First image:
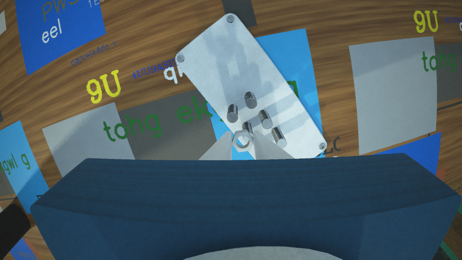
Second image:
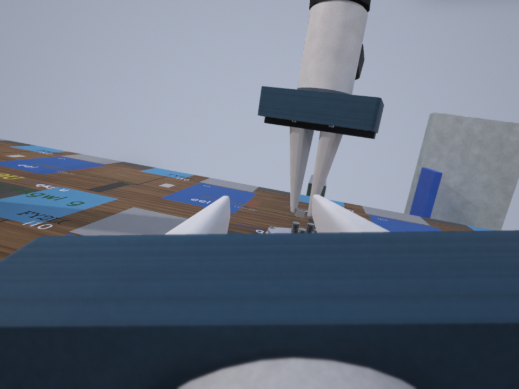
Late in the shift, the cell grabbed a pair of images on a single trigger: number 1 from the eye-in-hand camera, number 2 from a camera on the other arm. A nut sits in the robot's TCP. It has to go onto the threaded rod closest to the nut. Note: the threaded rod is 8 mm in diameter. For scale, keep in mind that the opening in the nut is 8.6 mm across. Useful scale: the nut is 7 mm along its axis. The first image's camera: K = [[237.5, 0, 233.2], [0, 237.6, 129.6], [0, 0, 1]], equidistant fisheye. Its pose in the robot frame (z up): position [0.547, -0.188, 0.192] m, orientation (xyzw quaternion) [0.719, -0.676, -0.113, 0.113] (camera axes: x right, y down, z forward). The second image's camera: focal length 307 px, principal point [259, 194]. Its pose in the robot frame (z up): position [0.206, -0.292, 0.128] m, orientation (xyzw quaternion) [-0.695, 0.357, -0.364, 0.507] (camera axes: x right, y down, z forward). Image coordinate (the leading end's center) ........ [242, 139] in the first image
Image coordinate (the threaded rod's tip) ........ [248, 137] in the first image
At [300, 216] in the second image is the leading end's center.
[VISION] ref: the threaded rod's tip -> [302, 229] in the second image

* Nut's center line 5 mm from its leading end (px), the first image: [242, 141]
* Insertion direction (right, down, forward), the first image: [0.01, -0.31, 0.95]
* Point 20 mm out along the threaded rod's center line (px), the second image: [305, 210]
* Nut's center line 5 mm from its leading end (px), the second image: [301, 211]
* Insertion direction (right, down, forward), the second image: [-0.14, 0.96, 0.22]
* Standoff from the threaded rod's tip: 11.3 mm
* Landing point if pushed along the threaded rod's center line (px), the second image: [298, 227]
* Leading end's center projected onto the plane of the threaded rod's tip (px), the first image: [242, 133]
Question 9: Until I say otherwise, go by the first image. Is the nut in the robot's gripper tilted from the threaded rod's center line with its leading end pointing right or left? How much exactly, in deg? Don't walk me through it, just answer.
Left, 1.5 degrees
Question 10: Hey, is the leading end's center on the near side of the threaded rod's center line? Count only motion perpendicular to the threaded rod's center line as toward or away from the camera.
Yes
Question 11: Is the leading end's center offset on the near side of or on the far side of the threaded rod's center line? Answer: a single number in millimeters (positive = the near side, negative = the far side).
3.6
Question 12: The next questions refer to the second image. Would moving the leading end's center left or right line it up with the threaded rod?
Right
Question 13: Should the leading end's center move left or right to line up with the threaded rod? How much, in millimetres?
Right, 3.7 mm
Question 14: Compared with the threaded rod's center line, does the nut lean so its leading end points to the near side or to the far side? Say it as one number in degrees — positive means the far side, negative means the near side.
-4.8
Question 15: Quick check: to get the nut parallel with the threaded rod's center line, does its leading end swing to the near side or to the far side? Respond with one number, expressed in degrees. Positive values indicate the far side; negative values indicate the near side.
4.8
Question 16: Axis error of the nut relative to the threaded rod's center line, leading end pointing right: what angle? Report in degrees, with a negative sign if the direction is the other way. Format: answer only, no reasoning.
-2.2
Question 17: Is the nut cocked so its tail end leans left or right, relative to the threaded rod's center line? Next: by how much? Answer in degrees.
Right, 2.2 degrees
